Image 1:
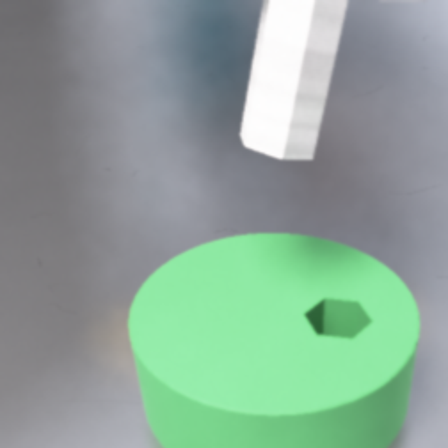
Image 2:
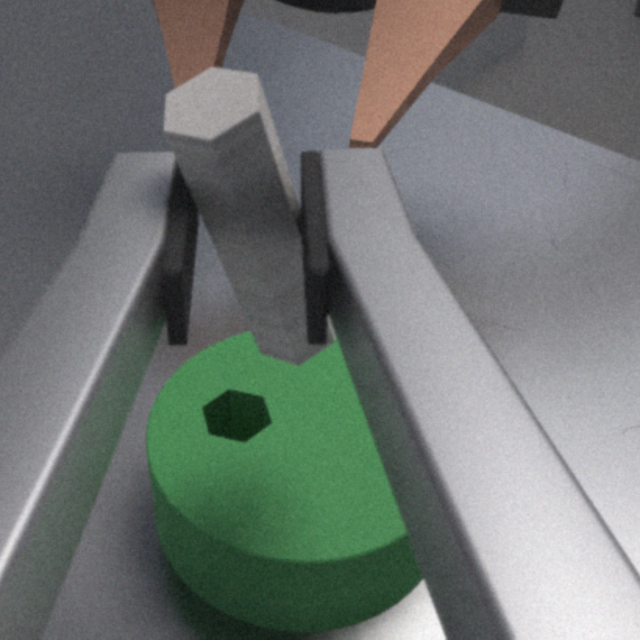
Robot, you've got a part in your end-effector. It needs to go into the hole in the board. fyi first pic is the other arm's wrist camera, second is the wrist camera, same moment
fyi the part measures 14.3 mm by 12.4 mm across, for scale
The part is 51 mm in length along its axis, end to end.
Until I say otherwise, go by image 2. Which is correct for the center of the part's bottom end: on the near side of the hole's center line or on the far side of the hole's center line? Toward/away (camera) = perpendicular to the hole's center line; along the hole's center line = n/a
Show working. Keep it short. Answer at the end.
Image 2: leading end at (296, 330), hole at (236, 415)
Image 1: leading end at (276, 147), hole at (338, 317)
Let g be the gap along the axis, d the offset away from image 2's camera, and s the offset to the right in image 2
s ≈ 10.9 mm
In image 2 it looks 13.5 mm out along the axis: 0.68 g + 0.74 d - 0.03 s = 13.5
In image 1 it looks 30.4 mm out along the axis: 0.78 g - 0.61 d - 0.13 s = 30.4
Solving: g = 32.2 mm, d = -10.9 mm
Final answer: near side

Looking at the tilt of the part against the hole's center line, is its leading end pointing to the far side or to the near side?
far side

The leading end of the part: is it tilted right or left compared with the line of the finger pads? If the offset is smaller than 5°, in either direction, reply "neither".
right

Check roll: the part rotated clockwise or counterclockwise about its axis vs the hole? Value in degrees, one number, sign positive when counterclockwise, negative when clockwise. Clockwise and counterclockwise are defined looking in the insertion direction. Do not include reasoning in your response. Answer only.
-14

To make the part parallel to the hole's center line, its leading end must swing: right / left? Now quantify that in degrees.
left, 14°

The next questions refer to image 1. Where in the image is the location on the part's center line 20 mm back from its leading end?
(299, 29)

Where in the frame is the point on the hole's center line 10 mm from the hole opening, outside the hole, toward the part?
(340, 278)

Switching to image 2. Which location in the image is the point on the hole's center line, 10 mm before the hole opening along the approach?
(235, 379)

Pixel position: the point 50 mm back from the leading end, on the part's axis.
(212, 104)

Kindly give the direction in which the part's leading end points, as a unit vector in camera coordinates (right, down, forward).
[0.27, 0.63, 0.73]

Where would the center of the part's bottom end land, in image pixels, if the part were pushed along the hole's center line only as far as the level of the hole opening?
(294, 458)

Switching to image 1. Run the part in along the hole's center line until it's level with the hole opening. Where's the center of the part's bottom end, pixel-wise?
(279, 290)

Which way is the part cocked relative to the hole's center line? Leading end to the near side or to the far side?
near side

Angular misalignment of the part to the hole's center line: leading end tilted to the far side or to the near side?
near side
